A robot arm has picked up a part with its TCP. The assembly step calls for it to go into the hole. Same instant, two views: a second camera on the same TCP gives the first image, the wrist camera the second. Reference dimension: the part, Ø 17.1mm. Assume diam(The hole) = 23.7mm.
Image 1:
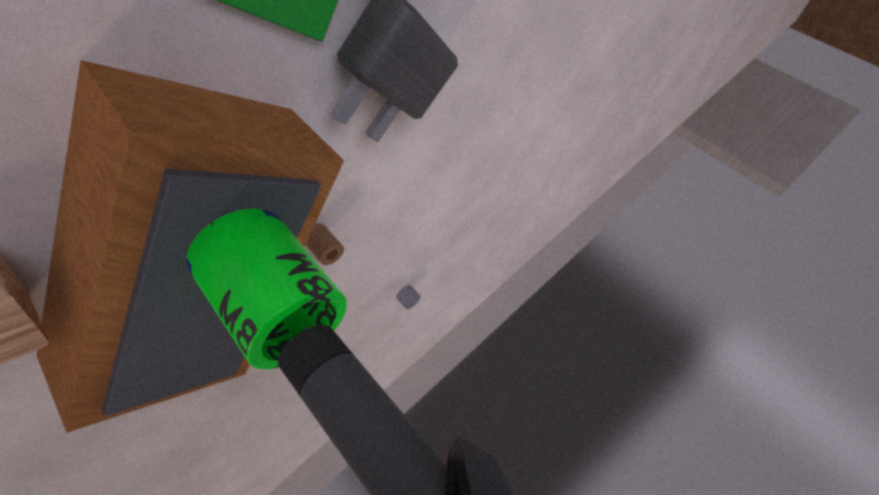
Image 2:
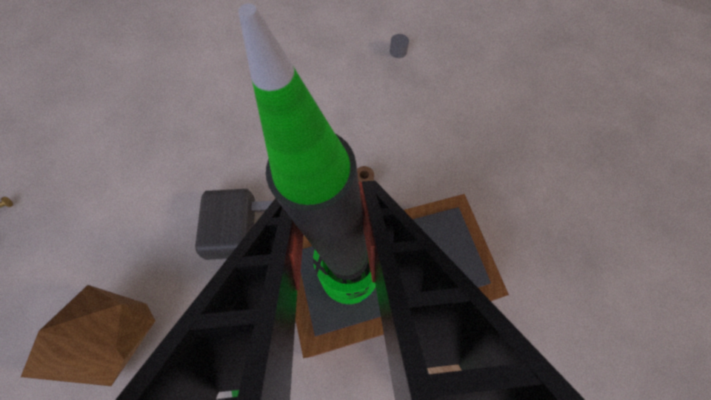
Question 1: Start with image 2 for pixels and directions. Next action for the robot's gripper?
Tilt the part's back end 3.4° right and 2.9° toward the top of the picture, pivoting on its leading end. Move the part 2.5 mm toward the top of the picture. Then slide it straight in.
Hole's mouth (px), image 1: [301, 331]
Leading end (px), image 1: [305, 345]
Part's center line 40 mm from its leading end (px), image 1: [393, 460]
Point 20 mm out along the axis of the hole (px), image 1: [340, 383]
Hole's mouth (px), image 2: [348, 257]
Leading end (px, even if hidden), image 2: [348, 260]
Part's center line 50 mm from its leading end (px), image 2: [335, 227]
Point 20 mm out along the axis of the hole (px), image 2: [347, 245]
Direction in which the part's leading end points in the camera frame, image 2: [0.04, 0.34, 0.94]
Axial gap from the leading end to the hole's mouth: 5.5 mm
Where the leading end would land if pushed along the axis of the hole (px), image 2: [348, 263]
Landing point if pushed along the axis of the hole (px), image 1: [294, 332]

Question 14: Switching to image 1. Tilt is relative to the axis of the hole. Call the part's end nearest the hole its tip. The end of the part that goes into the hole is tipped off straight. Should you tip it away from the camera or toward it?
toward
